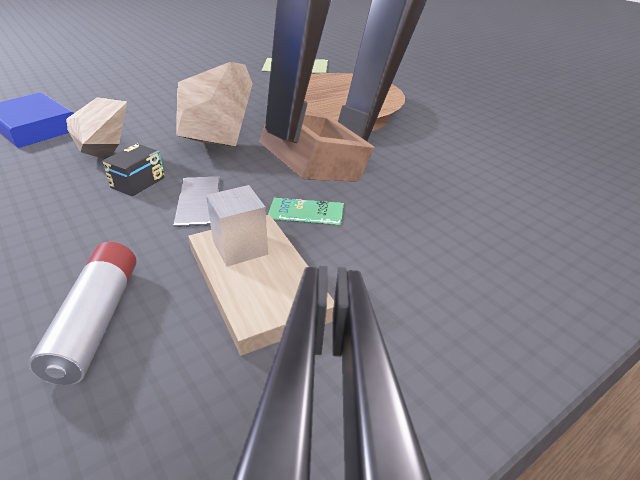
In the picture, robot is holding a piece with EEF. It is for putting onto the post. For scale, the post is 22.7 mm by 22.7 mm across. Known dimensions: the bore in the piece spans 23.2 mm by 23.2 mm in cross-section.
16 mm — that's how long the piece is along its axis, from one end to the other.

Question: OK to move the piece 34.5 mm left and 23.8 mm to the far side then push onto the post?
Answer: No. Swing the piece's upper end 20.7° left and 6.8° to the near side, pivoting on its lower end. Twist it 10.9° clockwise, as seen from its upper end. Then make that move, and slide it straight on.
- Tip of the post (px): (235, 200)
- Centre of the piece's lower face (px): (309, 161)
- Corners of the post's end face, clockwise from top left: (206, 195), (249, 184), (265, 206), (219, 218)
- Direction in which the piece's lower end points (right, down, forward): [-0.35, 0.82, 0.44]
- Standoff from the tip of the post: 32.6 mm
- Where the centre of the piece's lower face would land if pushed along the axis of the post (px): (309, 225)
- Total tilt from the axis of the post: 21.7°
